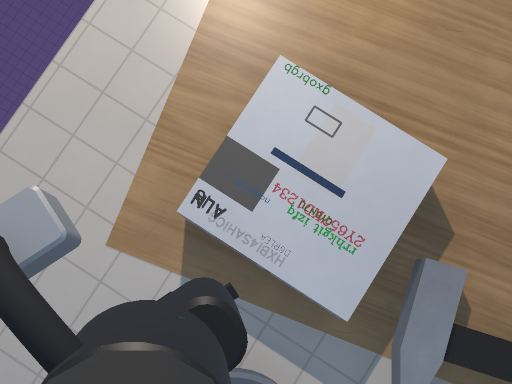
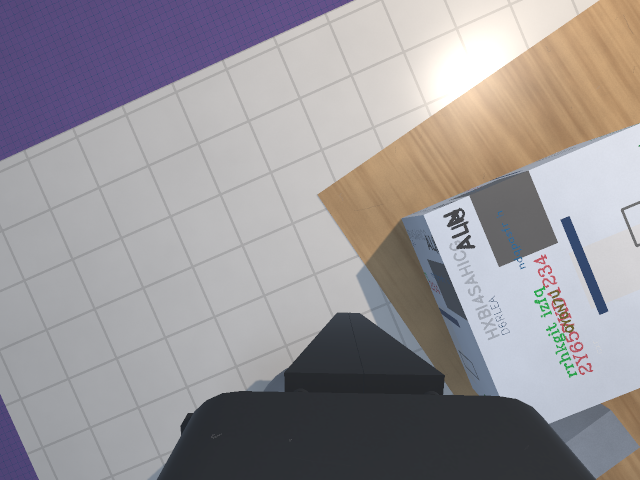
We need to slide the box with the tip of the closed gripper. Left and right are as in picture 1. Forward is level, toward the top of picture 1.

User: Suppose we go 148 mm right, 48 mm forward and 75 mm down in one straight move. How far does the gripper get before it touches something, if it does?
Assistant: About 75 mm
